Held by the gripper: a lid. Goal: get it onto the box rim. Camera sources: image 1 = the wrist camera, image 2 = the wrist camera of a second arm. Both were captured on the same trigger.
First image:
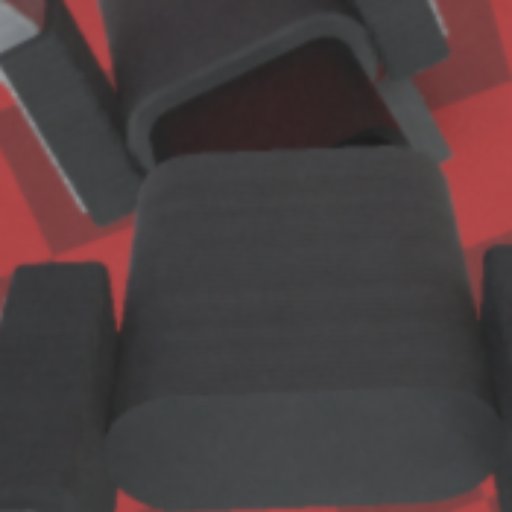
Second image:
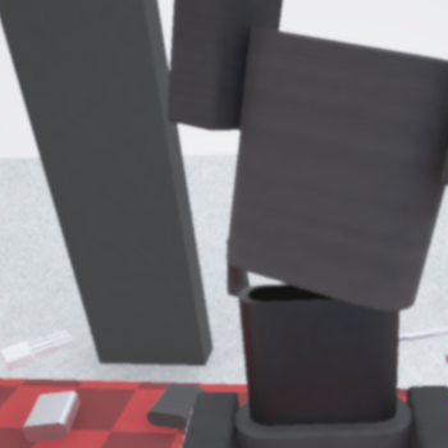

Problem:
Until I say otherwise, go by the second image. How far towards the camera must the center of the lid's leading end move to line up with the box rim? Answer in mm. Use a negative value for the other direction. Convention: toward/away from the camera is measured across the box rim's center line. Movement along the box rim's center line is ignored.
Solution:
-2.0
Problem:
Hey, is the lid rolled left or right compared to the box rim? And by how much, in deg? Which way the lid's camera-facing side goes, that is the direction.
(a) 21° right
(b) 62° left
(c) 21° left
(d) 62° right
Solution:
c
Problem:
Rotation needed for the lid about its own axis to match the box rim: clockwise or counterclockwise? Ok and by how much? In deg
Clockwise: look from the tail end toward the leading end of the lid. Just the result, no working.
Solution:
counterclockwise, 21°
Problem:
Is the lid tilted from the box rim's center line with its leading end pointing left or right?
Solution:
left
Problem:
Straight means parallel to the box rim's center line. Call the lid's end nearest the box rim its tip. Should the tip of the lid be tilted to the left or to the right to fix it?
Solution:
The tip should be tilted to the right.
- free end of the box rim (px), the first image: x=295, y=202
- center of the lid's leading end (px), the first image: x=293, y=201
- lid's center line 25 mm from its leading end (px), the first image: x=302, y=409
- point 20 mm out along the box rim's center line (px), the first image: x=350, y=335
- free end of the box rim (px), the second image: x=319, y=291
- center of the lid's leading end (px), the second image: x=318, y=278
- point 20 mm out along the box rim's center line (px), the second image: x=314, y=146
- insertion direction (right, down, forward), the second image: [0.03, 0.91, 0.41]
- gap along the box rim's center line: 2.7 mm
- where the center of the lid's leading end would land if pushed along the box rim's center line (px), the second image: x=318, y=296
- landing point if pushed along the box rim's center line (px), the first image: x=287, y=186
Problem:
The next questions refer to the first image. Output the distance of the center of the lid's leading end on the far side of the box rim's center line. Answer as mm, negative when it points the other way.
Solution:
-2.0
